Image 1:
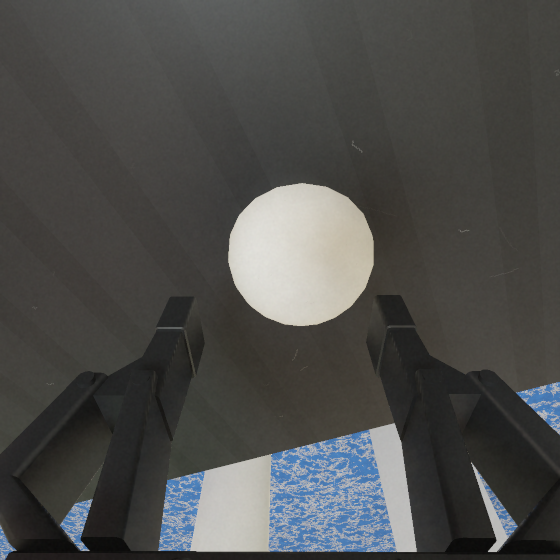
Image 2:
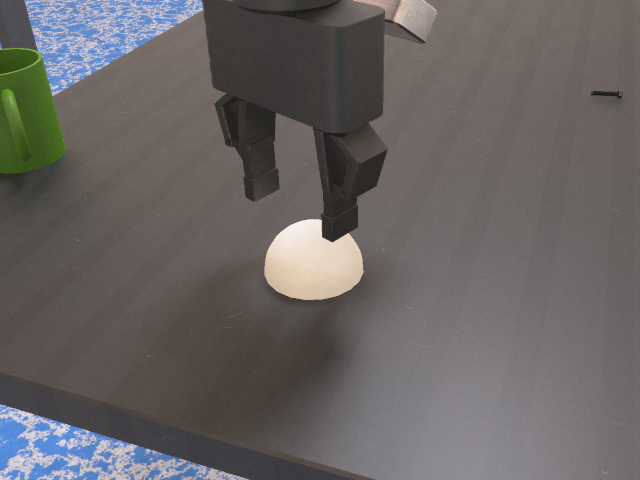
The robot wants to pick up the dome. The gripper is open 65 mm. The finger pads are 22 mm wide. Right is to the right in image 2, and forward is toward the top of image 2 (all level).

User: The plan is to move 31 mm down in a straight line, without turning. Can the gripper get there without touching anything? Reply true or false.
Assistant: false
